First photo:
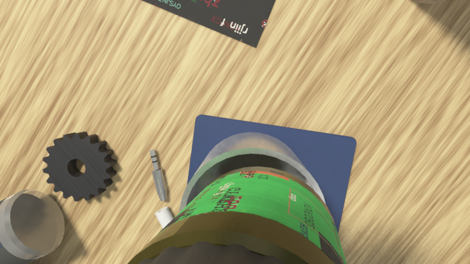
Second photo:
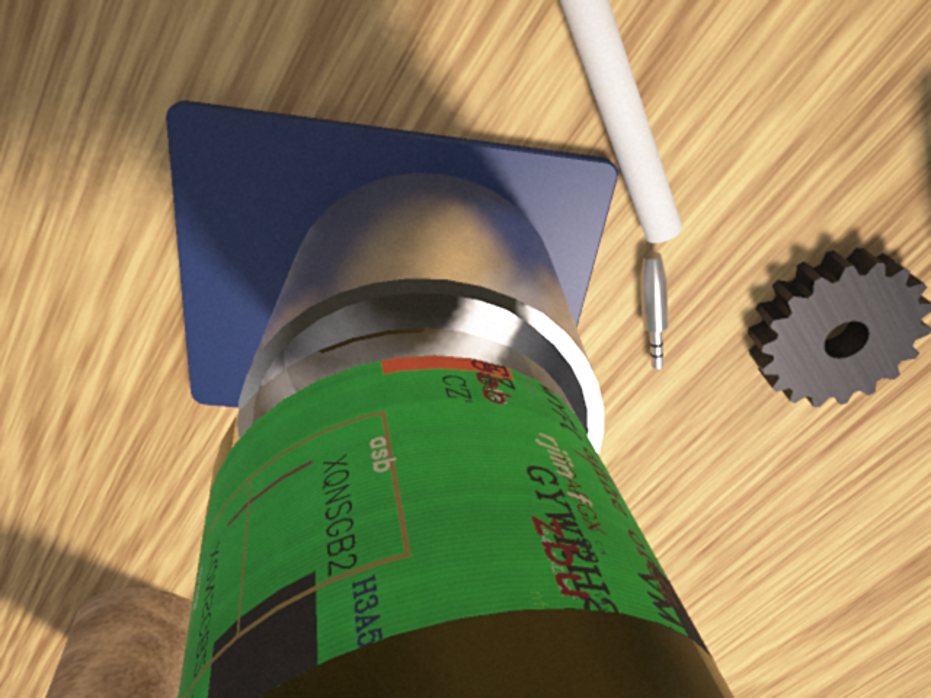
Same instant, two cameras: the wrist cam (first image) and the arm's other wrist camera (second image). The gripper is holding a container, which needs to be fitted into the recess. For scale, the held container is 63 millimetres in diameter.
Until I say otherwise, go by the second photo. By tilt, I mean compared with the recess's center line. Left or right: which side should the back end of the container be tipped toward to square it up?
Left
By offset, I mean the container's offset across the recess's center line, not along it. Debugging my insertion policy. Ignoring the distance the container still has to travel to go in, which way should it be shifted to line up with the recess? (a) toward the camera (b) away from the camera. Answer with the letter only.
b
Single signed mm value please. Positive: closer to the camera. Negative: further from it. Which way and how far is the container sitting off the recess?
2
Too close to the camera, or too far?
Too close.
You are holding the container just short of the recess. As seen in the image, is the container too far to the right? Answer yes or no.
No
